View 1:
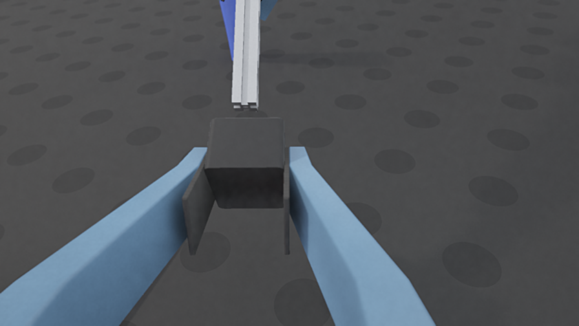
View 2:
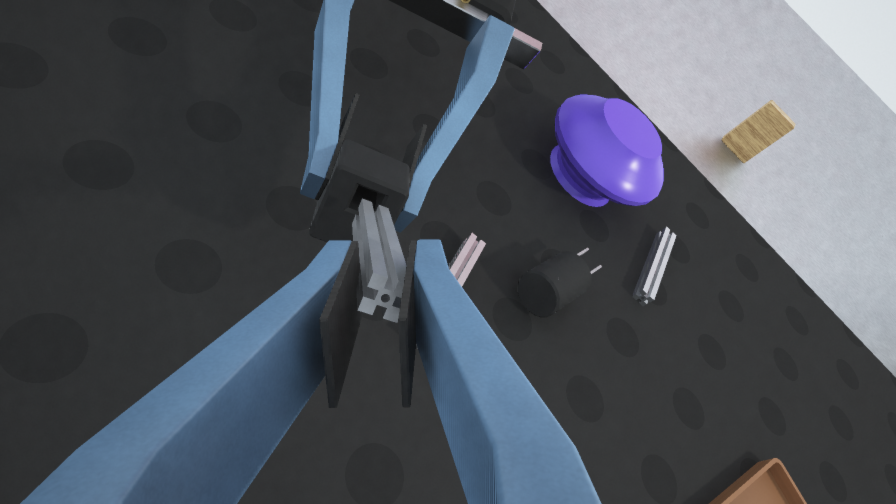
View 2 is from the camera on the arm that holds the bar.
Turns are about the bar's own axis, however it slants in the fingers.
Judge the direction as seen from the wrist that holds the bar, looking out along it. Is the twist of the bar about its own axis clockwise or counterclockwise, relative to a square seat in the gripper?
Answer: clockwise
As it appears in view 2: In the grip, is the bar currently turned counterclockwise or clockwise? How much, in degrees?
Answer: clockwise, 24°
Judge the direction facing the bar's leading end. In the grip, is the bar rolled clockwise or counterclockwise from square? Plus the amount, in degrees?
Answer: counterclockwise, 24°
